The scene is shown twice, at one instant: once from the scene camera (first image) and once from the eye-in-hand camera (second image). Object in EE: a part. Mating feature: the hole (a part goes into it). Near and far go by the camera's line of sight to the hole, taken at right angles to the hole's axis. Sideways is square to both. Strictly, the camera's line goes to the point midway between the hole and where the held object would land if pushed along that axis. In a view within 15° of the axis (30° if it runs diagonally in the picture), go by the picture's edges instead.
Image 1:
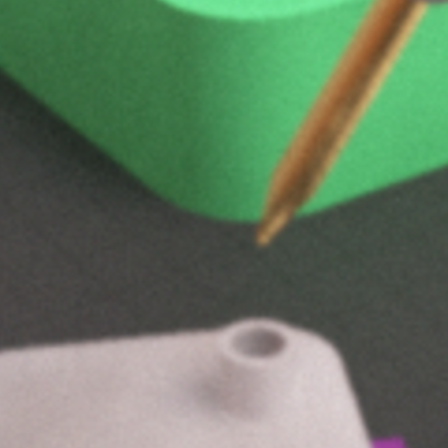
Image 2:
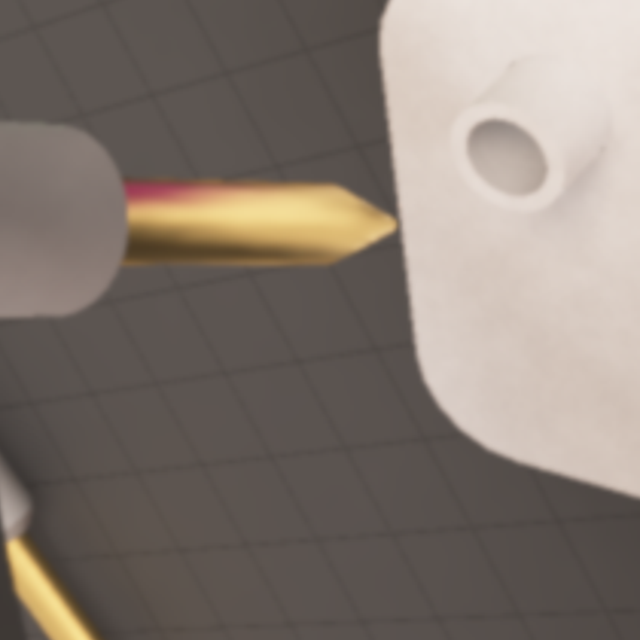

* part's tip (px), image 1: (258, 242)
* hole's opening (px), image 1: (258, 342)
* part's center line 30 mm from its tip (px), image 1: (384, 29)
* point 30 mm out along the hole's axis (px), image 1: (257, 124)
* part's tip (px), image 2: (391, 224)
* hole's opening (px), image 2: (506, 157)
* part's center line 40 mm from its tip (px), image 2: (30, 219)
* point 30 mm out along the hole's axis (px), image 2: (297, 370)
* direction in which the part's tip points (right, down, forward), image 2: [0.70, 0.06, 0.71]
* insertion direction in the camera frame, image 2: [0.63, -0.46, 0.62]
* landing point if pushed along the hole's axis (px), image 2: (471, 144)
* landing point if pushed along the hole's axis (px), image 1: (258, 329)
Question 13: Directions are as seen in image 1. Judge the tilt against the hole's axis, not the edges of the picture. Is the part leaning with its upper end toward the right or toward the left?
Its upper end is leaning toward the right.
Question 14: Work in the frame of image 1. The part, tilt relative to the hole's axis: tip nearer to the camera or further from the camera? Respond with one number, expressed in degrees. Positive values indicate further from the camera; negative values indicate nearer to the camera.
-11
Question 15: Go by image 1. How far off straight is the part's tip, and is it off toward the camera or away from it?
11°, toward the camera
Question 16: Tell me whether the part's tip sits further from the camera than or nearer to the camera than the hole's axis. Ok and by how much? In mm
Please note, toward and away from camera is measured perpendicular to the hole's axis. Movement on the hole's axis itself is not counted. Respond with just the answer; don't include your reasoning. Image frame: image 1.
further, 3 mm
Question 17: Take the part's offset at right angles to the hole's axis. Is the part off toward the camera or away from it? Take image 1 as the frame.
away
